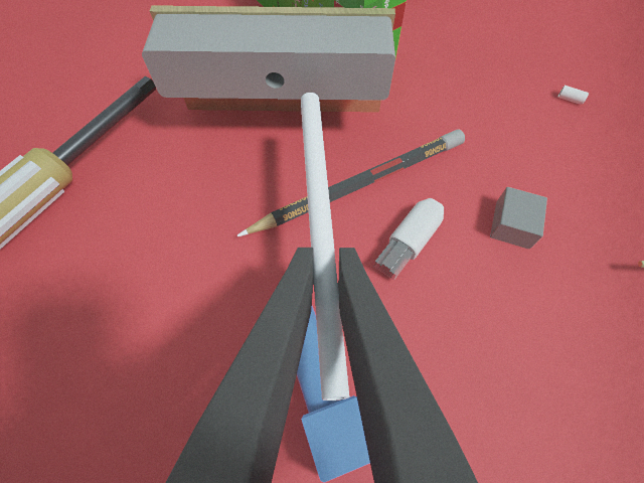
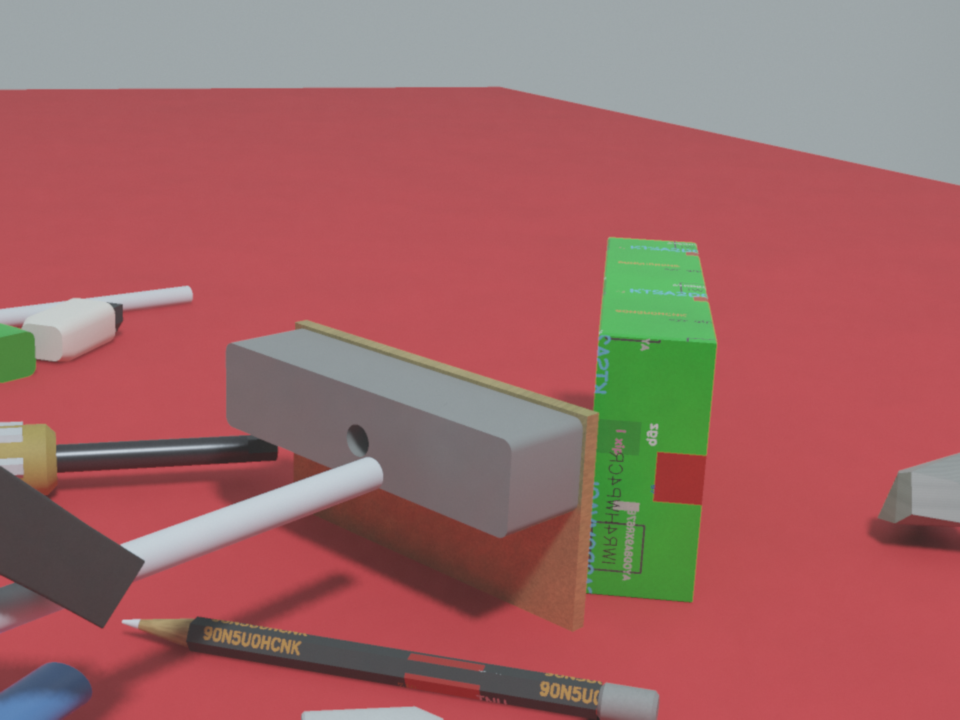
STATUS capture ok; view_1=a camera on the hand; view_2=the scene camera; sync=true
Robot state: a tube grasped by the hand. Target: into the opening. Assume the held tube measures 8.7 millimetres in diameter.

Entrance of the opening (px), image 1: (274,80)
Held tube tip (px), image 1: (309,99)
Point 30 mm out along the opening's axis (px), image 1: (269,126)
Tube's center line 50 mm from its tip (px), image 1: (317,185)
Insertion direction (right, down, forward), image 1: [0.01, -0.88, 0.47]
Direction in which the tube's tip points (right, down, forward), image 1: [-0.08, -0.88, 0.47]
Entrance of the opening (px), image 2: (357,440)
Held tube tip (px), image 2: (370,473)
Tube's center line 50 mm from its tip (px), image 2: (226,526)
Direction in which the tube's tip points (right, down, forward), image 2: [0.62, -0.19, 0.76]
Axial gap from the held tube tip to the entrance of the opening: 11 mm
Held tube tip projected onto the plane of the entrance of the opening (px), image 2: (400,464)
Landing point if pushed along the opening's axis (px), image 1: (310,84)

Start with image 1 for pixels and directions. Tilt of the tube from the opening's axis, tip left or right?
Left

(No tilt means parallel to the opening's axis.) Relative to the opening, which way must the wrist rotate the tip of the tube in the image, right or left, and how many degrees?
Right, 5 degrees

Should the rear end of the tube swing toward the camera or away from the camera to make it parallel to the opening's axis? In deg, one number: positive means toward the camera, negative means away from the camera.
-1

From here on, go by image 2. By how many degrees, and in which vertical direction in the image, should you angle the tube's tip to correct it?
2° down

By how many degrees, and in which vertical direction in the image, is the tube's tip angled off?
2° up

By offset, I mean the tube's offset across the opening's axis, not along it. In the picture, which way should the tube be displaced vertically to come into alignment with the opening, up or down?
Up

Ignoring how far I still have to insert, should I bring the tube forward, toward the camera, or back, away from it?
I should bring it back.

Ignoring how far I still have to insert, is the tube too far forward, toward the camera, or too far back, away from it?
It's too far forward.
